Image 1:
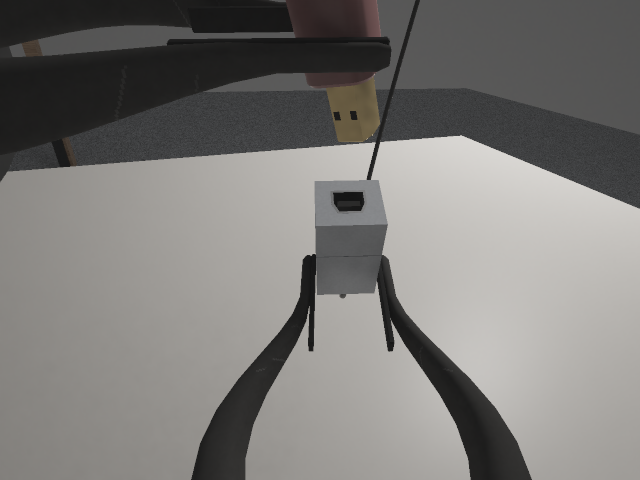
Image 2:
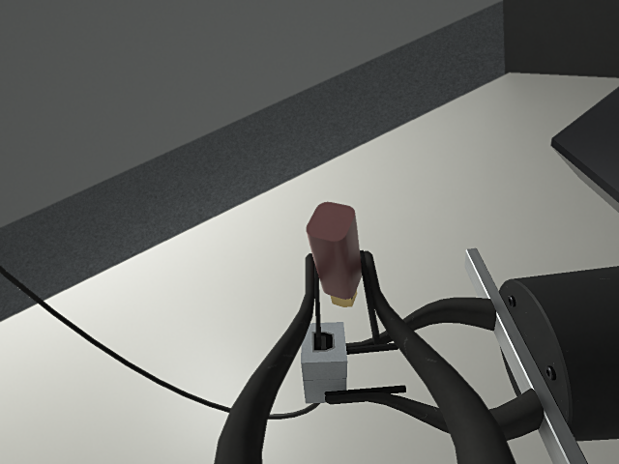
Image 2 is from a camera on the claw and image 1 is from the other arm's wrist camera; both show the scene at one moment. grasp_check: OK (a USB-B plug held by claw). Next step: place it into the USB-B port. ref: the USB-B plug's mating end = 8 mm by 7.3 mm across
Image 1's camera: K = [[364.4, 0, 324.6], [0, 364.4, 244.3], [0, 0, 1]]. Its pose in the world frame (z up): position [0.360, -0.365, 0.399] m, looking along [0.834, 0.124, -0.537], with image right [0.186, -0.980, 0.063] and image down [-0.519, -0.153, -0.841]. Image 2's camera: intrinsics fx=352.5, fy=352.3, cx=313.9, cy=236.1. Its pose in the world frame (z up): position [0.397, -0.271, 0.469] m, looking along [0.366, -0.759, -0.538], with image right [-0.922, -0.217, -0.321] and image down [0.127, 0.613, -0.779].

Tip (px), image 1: [356, 133]
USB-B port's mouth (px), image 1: [349, 201]
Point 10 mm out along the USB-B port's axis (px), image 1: [351, 173]
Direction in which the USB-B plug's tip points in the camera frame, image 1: [0.23, 0.72, 0.65]
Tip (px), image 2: [345, 297]
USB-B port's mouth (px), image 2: [323, 341]
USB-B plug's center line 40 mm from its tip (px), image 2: [332, 230]
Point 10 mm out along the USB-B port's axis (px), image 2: [322, 326]
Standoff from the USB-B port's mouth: 27.3 mm
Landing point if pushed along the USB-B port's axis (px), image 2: [344, 341]
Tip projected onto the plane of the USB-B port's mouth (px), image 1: [349, 224]
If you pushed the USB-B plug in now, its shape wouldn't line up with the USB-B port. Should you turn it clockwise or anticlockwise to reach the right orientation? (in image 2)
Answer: Turn it anticlockwise.
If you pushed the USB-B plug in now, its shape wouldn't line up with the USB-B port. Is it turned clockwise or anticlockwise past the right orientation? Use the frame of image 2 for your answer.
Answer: It's turned clockwise past it.
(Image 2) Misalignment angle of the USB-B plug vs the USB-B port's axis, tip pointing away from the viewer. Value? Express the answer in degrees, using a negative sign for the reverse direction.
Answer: 14
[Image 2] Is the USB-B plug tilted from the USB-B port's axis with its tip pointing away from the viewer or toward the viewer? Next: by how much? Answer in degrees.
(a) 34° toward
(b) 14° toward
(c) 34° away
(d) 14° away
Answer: d
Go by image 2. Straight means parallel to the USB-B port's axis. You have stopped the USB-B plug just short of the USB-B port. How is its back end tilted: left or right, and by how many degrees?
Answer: Left, 6°
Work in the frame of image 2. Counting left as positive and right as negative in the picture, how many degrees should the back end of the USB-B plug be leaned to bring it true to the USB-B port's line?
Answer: -6°
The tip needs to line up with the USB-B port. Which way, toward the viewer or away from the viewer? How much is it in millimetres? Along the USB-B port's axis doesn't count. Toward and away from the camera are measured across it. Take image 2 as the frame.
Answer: Away, 0.1 mm
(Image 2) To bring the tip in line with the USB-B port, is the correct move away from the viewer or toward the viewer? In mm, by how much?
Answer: Away, 0.1 mm
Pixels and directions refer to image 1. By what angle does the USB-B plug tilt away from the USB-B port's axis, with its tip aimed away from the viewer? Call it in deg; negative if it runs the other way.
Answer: -5
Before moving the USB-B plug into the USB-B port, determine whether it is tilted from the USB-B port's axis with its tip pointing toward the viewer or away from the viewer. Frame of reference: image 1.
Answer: Toward
